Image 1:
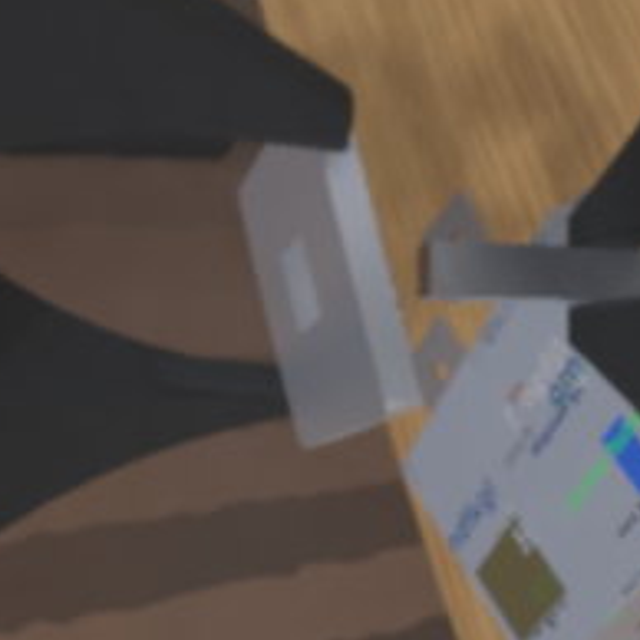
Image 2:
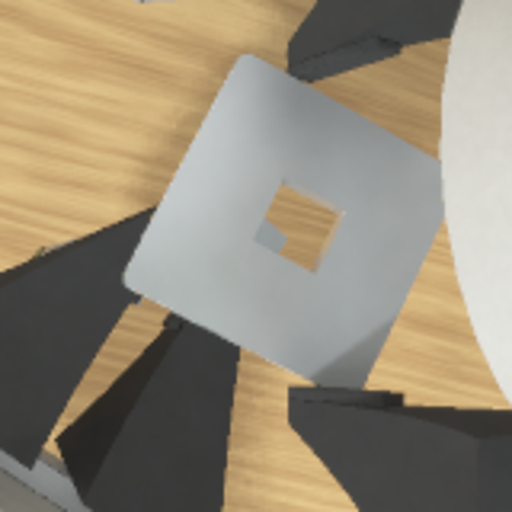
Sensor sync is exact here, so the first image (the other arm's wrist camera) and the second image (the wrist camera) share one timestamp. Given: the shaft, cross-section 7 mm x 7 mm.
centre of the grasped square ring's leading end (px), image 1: [333, 279]
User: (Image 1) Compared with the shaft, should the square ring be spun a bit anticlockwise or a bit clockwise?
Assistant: clockwise
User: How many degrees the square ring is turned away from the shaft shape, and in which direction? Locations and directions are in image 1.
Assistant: 8° counterclockwise
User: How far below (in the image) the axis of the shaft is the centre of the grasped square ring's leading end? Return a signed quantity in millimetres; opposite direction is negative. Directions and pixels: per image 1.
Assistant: +1
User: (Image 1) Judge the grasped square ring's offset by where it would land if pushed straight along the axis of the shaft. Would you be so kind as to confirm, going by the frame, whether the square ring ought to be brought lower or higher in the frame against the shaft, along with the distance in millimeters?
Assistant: Higher, 1 mm
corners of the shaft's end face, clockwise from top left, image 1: [417, 247], [430, 240], [430, 295], [417, 300]
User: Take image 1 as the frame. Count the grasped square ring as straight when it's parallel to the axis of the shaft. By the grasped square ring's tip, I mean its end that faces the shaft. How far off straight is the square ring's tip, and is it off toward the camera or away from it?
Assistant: 10°, away from the camera
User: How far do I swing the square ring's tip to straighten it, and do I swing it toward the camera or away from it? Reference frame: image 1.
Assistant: 10°, toward the camera
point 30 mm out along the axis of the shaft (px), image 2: [367, 224]
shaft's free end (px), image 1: [423, 270]
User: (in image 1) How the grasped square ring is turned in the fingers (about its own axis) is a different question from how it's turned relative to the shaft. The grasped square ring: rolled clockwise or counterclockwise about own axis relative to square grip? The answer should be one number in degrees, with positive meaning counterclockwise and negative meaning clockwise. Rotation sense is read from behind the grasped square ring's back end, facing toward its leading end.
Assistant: -27
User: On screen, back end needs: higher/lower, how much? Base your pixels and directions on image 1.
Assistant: Higher, 12°
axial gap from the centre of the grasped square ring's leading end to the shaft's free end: 12 mm
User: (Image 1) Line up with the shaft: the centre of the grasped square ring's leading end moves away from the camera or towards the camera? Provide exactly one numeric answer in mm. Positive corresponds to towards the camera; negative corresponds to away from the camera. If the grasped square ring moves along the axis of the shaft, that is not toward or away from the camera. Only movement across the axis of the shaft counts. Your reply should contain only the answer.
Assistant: 0
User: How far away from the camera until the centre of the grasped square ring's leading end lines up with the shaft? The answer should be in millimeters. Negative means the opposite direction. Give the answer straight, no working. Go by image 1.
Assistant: 0
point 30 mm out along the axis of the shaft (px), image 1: [187, 265]
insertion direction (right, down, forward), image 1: [0.94, 0.00, 0.34]
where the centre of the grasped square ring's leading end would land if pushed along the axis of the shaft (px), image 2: [256, 235]
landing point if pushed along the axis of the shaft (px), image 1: [422, 281]
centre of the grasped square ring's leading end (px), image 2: [292, 228]
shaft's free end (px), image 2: [261, 242]
